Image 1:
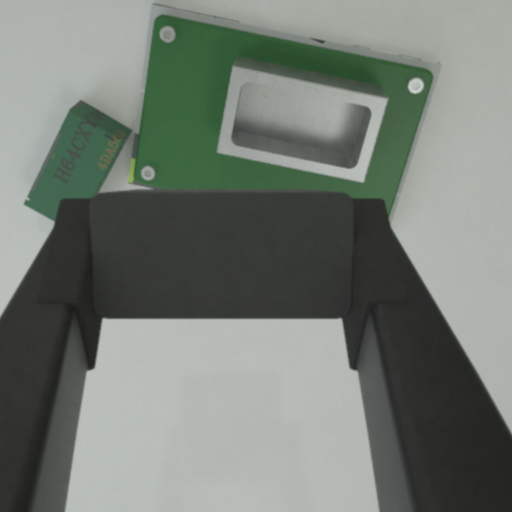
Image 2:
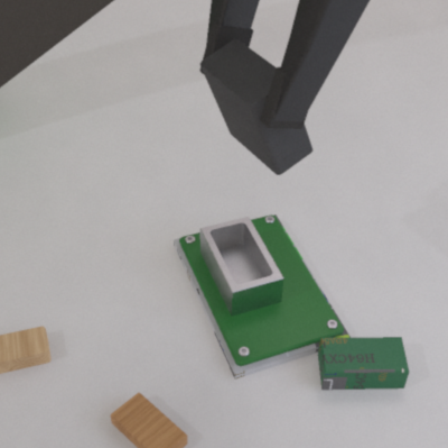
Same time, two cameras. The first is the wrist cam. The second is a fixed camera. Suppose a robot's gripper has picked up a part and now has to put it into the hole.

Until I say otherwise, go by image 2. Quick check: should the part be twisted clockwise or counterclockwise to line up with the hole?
clockwise

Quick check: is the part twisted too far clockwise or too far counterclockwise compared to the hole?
counterclockwise

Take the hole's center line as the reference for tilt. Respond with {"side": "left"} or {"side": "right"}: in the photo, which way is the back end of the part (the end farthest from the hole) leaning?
{"side": "left"}

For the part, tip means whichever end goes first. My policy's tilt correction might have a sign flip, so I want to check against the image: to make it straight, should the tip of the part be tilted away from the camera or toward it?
The tip should be tilted toward the camera.

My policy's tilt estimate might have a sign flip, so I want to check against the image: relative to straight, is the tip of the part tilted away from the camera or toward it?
The tip is tilted away from the camera.

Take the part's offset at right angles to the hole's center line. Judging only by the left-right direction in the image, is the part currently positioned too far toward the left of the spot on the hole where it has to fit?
No

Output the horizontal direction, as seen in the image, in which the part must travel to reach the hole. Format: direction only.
left

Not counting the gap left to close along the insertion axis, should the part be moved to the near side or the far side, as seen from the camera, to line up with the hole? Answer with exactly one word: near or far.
far

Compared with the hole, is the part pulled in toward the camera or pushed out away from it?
Pulled in
